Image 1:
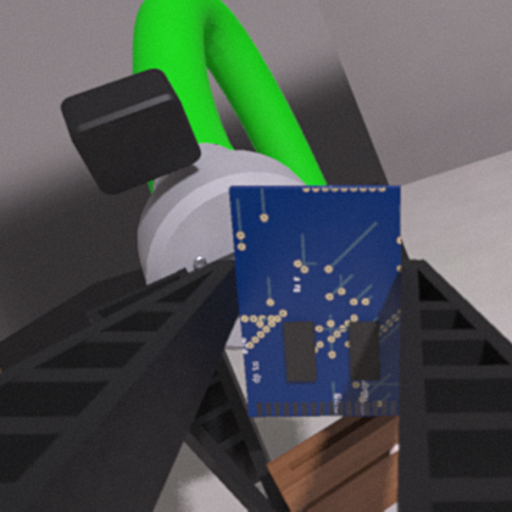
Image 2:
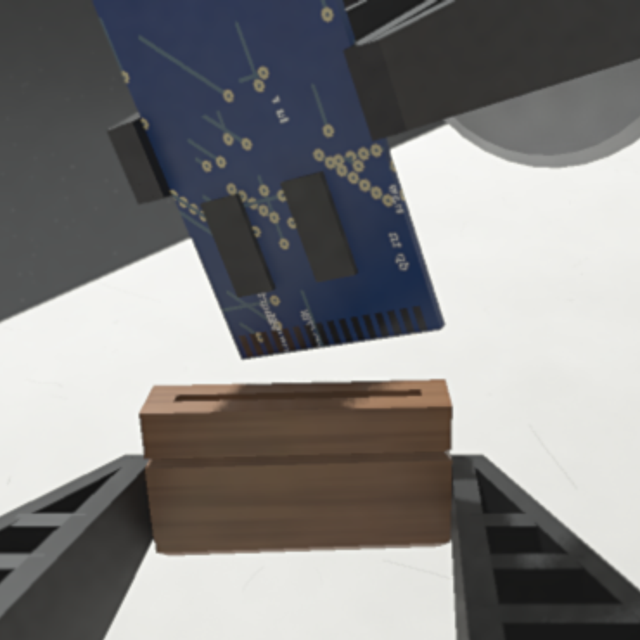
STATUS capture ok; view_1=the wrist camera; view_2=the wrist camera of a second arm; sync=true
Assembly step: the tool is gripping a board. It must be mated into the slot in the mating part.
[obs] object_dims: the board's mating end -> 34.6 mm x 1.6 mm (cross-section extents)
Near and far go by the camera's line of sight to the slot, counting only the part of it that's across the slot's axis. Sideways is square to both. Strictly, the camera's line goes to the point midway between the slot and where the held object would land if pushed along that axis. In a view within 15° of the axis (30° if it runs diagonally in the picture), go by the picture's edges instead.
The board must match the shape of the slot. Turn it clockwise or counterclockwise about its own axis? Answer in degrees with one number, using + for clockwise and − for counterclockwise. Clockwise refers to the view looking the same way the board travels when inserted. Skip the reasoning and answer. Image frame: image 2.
-29
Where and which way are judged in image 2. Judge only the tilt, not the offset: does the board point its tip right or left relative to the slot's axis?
right
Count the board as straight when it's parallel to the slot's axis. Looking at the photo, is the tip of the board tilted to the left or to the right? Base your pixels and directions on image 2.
To the right.
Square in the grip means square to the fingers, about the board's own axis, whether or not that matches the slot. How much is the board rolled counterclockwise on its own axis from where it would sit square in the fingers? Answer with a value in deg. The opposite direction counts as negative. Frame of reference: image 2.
0
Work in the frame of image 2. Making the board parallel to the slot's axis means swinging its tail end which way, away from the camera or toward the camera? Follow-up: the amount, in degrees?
toward, 2 degrees
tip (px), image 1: [325, 414]
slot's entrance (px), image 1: [357, 424]
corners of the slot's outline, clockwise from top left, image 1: [287, 464], [417, 382], [422, 387], [291, 470]
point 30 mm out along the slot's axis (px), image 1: [314, 322]
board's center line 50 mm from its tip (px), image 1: [316, 204]
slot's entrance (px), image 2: [299, 395]
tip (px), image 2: [337, 344]
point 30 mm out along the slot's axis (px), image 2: [288, 186]
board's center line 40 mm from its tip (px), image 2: [232, 60]
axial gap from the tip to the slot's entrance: 7.6 mm
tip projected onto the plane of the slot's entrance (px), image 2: [339, 393]
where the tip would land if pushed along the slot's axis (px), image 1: [336, 439]
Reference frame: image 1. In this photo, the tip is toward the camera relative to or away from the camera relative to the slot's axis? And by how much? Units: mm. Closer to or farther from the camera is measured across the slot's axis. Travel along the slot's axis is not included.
toward, 1.4 mm
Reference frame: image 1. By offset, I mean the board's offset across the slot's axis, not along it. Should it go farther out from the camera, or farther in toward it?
Farther out from the camera, 1.4 mm.
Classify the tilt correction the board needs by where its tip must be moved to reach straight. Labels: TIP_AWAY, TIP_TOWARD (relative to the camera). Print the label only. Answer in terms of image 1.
TIP_AWAY
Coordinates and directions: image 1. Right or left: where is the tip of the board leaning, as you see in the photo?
left
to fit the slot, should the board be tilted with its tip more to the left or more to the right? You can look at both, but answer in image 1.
right
